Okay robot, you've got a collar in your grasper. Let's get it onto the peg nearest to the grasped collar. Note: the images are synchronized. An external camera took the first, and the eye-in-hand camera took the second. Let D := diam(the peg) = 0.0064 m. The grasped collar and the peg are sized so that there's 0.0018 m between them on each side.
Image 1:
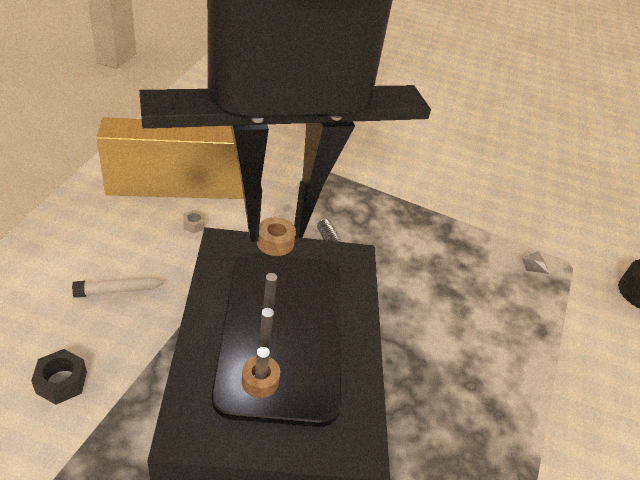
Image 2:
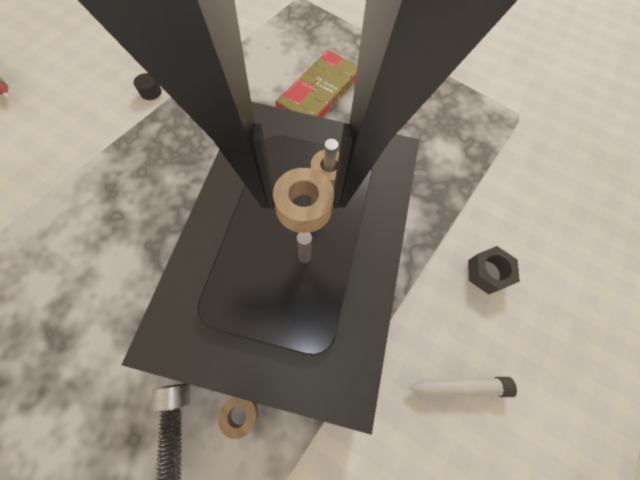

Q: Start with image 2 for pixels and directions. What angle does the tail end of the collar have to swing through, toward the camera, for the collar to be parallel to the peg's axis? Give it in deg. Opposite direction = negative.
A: 0
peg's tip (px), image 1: (271, 277)
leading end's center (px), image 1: (275, 243)
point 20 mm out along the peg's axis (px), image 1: (274, 252)
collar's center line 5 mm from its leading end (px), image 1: (276, 236)
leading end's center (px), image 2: (303, 207)
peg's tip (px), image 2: (304, 237)
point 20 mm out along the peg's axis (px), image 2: (304, 217)
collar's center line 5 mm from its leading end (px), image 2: (303, 200)
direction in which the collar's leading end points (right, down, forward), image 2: [-0.04, 0.37, 0.93]
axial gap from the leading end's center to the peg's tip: 27.2 mm
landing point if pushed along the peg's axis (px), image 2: (304, 236)
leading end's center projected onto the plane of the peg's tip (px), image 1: (271, 277)
